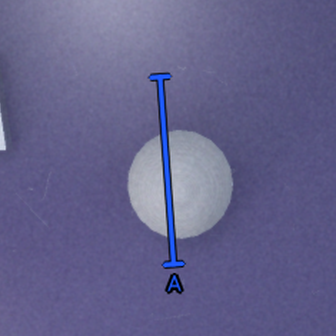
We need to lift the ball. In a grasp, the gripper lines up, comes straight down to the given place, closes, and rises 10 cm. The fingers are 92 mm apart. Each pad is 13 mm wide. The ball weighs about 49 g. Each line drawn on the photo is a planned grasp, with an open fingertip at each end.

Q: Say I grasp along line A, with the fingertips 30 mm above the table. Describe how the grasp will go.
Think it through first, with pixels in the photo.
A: Open fingertips: (160, 76) and (173, 264)
Way in: clear.
The fingers overlap it by 24 mm from their tips.
Width at the pads: 52 mm
Once gripped, the pads press on it about 10° from head-on.
Weight: about 49 g
Center of mass: (180, 185), 6 mm horizontally from the middle of where it's gripped
The pads can hold that.
Answer: It's held firmly, and lifts cleanly.
